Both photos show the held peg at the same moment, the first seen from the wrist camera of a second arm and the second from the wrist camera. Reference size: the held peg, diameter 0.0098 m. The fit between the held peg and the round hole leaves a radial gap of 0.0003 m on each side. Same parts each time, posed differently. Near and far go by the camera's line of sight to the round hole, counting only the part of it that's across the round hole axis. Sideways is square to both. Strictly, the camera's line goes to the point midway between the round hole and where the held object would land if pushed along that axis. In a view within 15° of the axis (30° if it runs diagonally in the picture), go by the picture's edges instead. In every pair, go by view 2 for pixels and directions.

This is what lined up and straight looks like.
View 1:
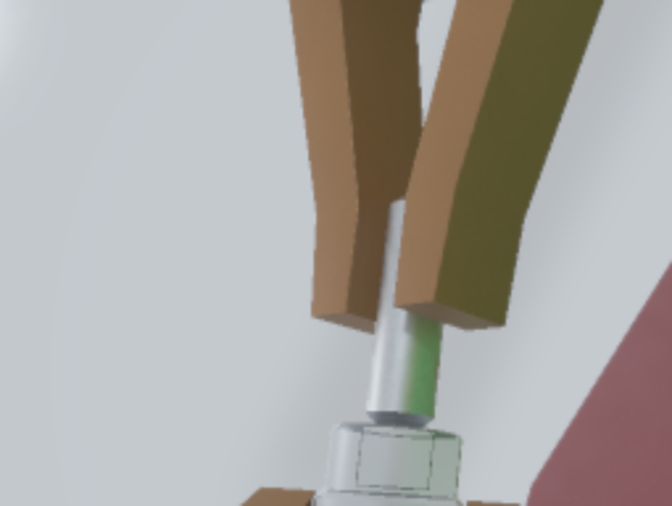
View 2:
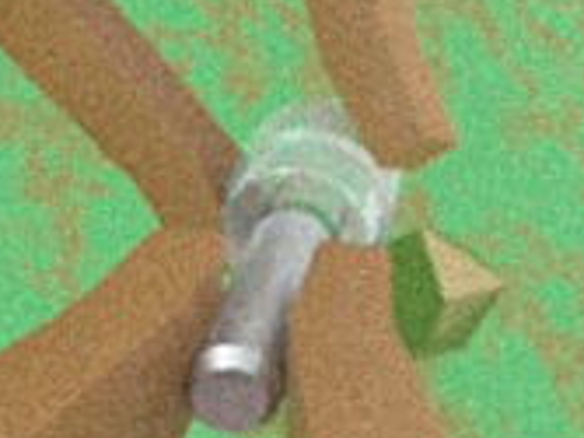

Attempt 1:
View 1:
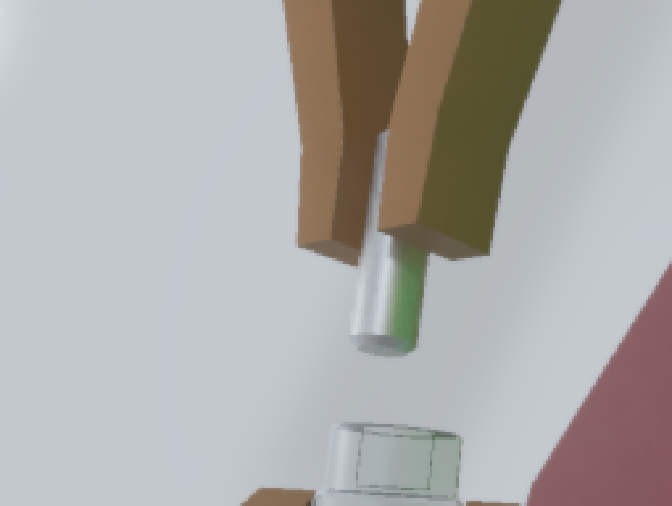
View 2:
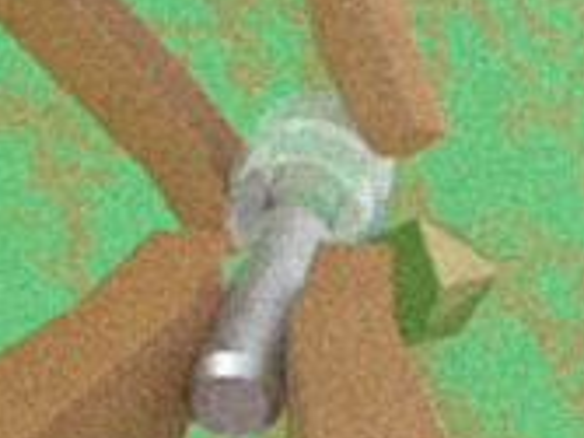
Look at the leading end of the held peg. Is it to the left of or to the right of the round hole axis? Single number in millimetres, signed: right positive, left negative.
0.5
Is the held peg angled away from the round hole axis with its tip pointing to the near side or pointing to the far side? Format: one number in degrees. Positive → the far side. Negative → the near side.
-2
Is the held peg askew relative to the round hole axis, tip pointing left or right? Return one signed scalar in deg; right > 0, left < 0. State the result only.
-1

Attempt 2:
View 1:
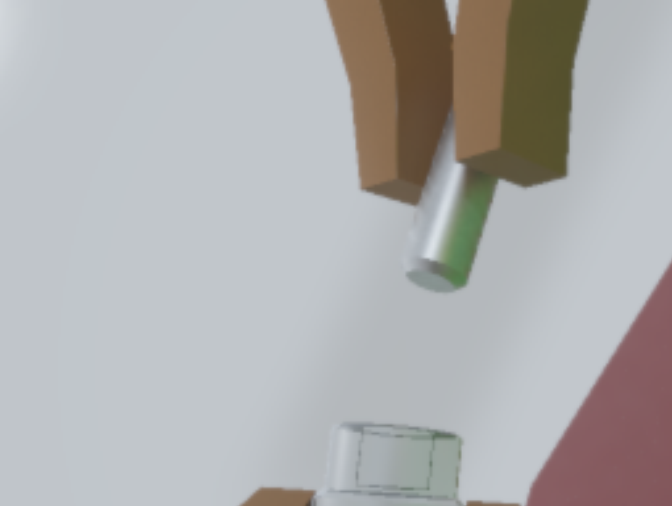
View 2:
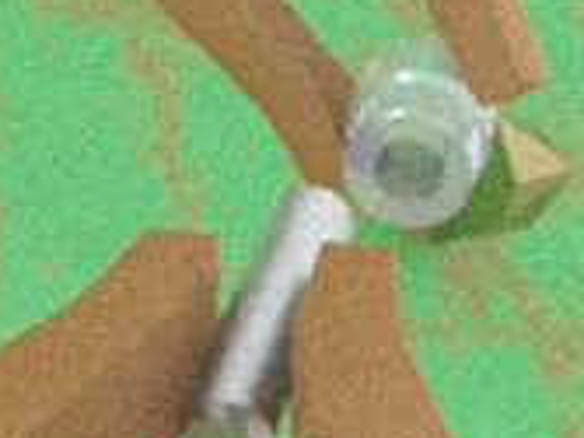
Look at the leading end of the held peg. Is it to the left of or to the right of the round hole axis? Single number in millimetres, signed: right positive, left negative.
-9.5
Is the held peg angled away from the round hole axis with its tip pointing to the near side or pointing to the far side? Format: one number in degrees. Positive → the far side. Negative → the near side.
-12
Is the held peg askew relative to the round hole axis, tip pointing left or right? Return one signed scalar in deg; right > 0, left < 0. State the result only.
1
